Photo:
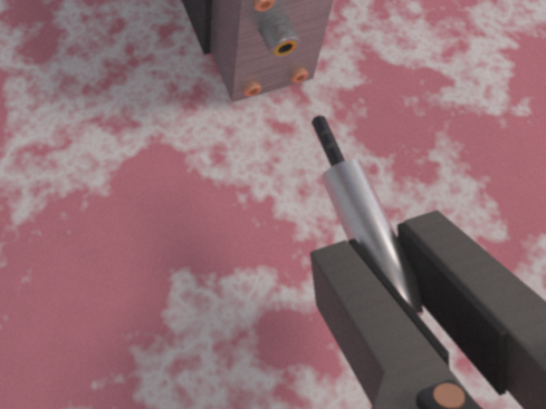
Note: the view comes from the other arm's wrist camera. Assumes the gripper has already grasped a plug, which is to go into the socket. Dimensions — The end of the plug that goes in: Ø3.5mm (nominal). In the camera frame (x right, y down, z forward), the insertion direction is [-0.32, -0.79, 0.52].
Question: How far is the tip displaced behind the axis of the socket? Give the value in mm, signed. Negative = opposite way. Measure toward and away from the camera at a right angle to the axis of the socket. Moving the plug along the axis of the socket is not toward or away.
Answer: 0.6

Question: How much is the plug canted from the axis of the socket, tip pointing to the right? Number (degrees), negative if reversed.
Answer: 1
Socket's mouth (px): (285, 48)
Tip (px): (317, 118)
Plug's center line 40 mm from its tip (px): (391, 280)
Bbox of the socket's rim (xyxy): [277, 43, 292, 53]
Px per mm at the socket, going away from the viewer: 2.0
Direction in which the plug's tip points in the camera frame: [-0.30, -0.80, 0.52]
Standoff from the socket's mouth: 20.1 mm
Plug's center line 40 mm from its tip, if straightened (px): (395, 279)
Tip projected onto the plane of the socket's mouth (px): (284, 50)
